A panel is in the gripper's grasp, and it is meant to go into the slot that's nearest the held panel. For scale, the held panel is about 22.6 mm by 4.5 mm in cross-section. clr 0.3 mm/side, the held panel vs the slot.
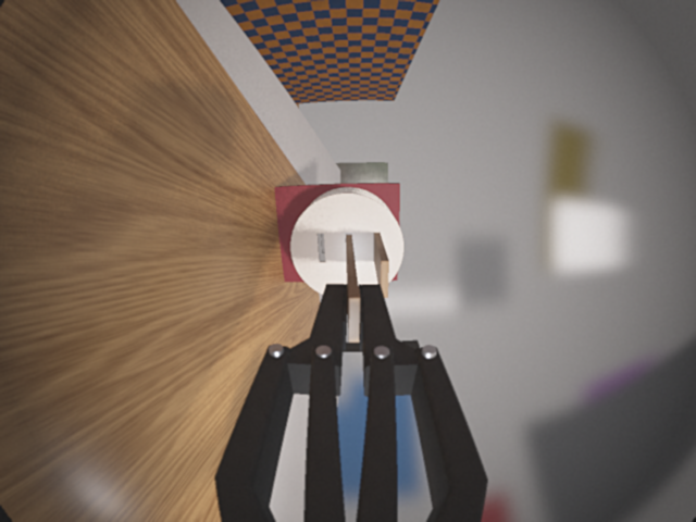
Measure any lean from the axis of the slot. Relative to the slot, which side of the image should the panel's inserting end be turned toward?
Right
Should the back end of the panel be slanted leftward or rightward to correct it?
It should be slanted leftward.
